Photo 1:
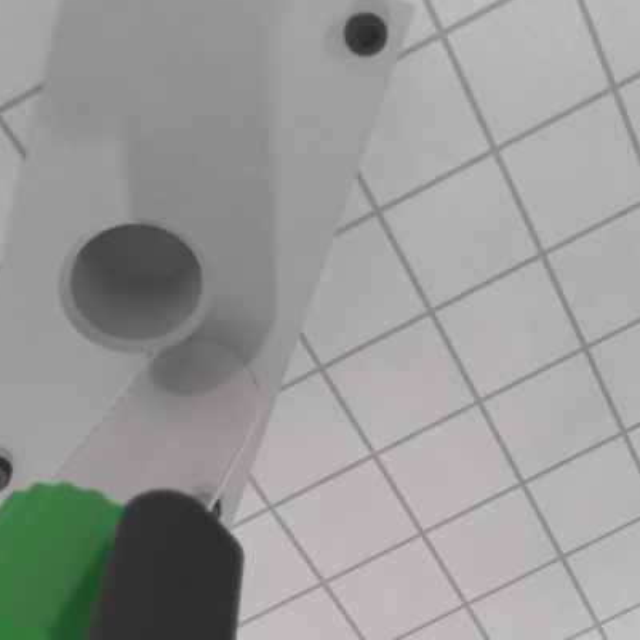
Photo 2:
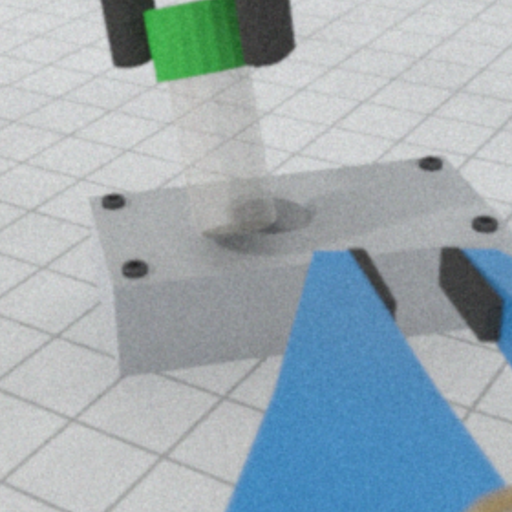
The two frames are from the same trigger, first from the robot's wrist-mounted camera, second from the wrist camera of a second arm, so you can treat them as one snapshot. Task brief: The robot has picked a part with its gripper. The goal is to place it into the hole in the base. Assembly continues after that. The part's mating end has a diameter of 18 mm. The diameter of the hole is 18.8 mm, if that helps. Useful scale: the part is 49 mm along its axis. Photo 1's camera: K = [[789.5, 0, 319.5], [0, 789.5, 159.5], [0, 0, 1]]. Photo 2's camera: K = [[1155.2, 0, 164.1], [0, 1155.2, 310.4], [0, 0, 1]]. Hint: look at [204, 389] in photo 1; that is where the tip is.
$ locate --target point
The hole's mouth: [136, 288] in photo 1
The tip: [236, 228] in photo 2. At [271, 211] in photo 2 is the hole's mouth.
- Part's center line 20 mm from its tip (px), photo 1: [142, 480]
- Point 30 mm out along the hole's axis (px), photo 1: [108, 418]
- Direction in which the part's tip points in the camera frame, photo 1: [0.24, -0.29, 0.93]
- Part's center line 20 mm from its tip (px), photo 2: [220, 139]
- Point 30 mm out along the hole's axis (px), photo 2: [272, 90]
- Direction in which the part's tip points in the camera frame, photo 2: [0.19, 0.96, 0.23]
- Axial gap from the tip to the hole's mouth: 4.0 mm
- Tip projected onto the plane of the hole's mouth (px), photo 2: [236, 244]
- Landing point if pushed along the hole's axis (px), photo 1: [204, 374]
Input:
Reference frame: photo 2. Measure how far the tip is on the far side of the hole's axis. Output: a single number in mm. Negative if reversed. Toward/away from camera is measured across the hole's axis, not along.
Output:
-15.7
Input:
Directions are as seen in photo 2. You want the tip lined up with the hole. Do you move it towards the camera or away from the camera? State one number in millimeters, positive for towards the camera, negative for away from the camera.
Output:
-15.7
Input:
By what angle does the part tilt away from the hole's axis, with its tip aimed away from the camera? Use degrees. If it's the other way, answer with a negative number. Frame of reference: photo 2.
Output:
-18
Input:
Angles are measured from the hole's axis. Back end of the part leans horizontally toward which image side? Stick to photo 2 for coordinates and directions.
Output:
Left
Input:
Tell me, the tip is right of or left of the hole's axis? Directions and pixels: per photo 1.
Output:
Right
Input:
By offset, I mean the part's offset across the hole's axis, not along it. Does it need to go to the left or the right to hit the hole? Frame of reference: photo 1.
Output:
left
